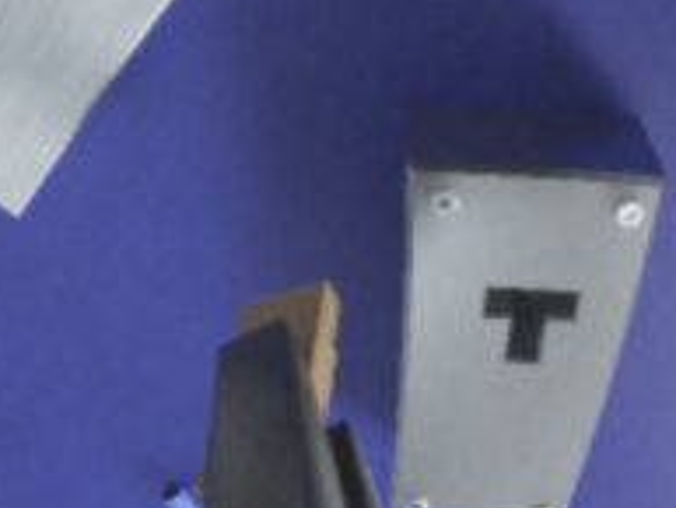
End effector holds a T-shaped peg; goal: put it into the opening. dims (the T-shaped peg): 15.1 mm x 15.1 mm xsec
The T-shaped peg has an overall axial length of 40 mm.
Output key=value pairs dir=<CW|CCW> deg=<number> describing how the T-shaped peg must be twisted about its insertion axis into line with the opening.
dir=CW deg=22
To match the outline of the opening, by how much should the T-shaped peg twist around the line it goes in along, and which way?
Clockwise, 22°.
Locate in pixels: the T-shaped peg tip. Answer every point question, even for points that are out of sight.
[304, 321]
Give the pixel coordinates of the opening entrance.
[528, 327]
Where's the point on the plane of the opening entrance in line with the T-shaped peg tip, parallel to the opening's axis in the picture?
[305, 314]
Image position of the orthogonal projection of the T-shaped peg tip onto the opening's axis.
[528, 335]
